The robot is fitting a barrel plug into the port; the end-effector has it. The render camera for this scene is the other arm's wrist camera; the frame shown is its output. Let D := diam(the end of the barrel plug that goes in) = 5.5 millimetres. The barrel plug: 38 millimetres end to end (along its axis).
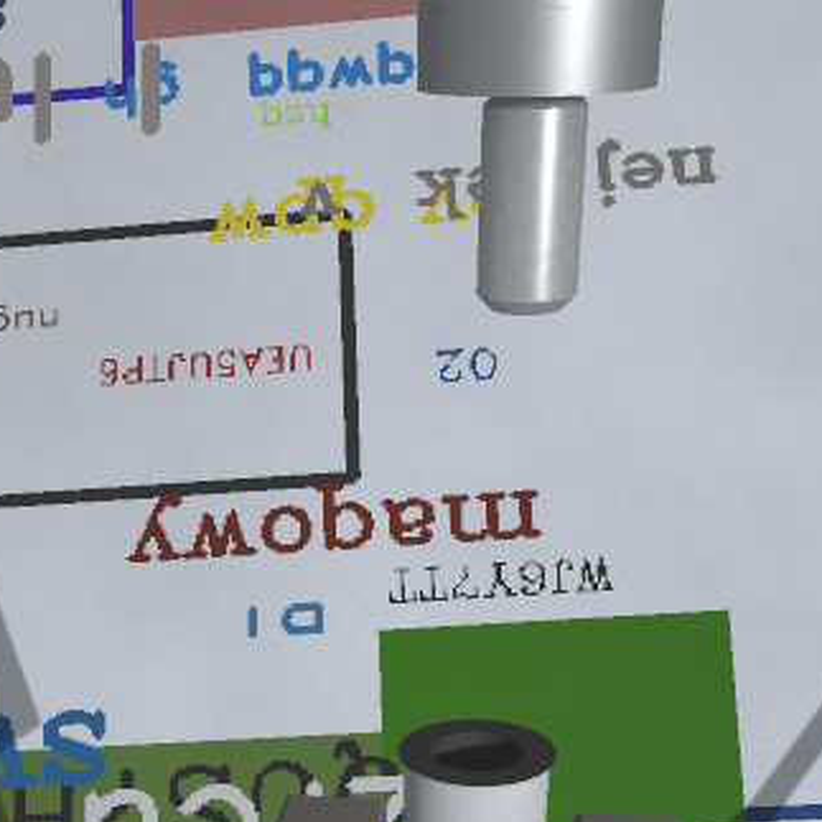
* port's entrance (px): (476, 751)
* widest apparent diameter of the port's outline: 93 px
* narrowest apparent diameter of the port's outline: 39 px
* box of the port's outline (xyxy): [430, 732, 523, 771]
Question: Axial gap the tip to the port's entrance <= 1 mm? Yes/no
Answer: no
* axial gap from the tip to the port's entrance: 27.3 mm
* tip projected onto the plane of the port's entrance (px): (503, 759)
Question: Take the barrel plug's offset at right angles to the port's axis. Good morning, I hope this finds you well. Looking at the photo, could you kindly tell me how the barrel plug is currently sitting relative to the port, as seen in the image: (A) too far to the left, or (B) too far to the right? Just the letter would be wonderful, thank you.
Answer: B
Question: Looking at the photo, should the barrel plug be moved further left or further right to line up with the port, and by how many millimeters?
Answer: Further left, 1.7 mm
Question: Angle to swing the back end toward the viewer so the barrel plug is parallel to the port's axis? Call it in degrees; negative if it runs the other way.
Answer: 1
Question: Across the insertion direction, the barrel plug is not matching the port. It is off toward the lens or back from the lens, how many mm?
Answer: Toward the lens, 1.0 mm.
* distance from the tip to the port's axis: 2.0 mm
